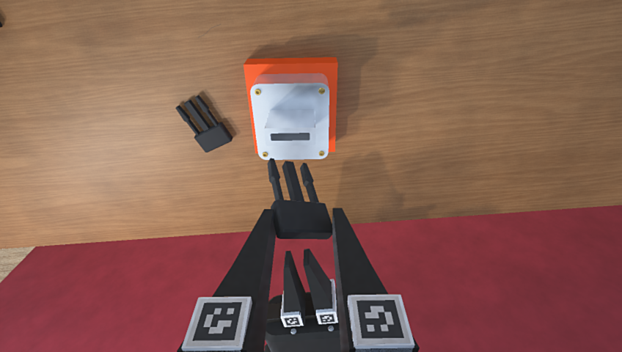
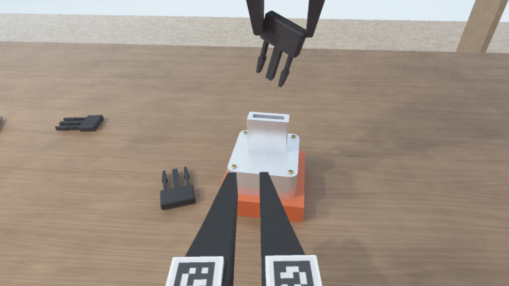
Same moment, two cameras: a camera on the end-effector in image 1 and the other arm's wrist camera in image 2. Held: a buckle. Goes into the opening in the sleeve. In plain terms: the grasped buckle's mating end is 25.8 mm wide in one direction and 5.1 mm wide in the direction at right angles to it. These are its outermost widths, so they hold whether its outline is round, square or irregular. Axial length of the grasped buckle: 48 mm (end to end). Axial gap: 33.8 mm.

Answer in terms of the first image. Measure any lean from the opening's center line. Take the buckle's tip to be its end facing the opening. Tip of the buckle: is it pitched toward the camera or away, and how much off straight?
Toward, 15°

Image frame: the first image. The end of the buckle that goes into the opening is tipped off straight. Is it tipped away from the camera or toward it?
toward

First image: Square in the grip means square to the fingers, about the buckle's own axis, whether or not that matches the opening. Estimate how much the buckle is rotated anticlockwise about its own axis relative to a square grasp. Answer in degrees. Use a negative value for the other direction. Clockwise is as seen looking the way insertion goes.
-27

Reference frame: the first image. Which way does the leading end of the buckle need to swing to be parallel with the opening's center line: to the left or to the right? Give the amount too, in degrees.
16 degrees right

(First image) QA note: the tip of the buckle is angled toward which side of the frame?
Left

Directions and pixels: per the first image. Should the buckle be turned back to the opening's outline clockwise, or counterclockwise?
counterclockwise

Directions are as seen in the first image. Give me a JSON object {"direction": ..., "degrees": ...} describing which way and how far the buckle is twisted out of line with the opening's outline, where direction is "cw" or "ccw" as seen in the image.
{"direction": "cw", "degrees": 25}
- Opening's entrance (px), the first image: [290, 136]
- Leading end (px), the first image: [287, 163]
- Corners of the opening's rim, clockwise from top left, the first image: [270, 133], [309, 132], [310, 140], [270, 140]
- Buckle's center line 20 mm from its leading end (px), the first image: [294, 190]
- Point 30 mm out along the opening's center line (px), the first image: [287, 160]
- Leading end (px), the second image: [269, 78]
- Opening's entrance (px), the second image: [268, 116]
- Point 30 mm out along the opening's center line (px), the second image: [269, 82]
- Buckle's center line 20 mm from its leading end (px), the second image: [276, 56]
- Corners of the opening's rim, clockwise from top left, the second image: [253, 114], [284, 116], [284, 119], [252, 117]
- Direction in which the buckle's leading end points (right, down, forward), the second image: [-0.19, 0.59, 0.79]
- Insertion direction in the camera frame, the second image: [0.00, 0.83, 0.56]
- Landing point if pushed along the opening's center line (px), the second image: [268, 116]
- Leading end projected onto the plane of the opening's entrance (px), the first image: [290, 136]

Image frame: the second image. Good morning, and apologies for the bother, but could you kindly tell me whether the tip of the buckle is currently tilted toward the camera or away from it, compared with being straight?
Away
